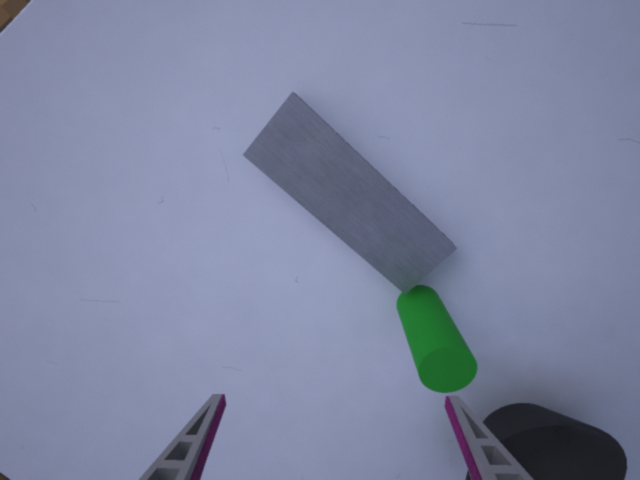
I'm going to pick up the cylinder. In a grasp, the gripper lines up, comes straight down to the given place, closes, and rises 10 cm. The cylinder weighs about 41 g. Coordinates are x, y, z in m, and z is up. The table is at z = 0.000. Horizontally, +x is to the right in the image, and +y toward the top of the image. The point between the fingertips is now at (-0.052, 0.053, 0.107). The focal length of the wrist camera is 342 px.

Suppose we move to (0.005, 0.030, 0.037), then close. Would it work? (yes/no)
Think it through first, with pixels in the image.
Open fingertips: (356, 338) and (499, 338)
Their height above the table: 0.037 m
Way in: clear.
The fingers overlap it by 0.028 m from their tips.
Width at the pads: 0.029 m
Once gripped, the pads press on it head-on.
Weight: about 41 g
Center of mass: (430, 332), 0.001 m horizontally from the middle of where it's gripped
The pads can hold that.
Answer: yes

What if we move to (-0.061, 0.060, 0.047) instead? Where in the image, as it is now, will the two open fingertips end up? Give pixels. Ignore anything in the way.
(239, 301) and (393, 301)

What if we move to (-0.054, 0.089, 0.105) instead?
(211, 318) and (449, 317)

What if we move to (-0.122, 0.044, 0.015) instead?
(160, 297) and (288, 297)

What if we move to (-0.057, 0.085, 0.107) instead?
(201, 329) and (440, 330)
